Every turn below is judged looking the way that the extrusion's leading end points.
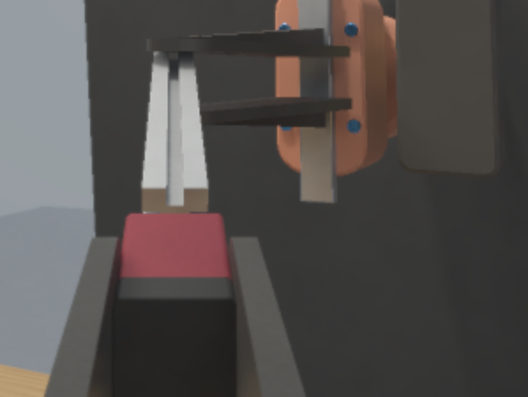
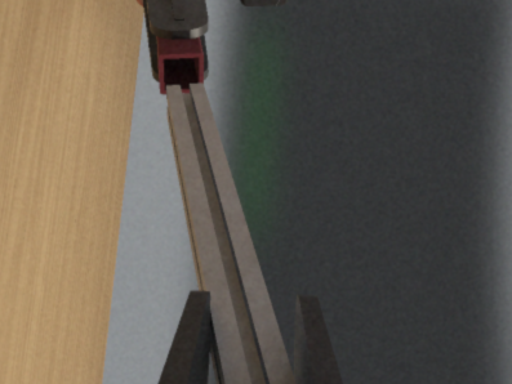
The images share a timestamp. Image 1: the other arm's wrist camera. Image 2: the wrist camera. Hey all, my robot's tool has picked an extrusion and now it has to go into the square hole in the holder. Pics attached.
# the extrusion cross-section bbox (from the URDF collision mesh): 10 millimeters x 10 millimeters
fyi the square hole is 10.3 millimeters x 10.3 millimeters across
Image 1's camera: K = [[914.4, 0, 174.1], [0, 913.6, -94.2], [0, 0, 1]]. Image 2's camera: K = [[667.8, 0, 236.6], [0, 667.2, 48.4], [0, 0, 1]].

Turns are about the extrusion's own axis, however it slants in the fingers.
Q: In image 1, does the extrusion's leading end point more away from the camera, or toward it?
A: toward
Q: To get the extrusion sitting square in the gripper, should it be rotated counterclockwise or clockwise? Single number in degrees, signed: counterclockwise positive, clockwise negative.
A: 0
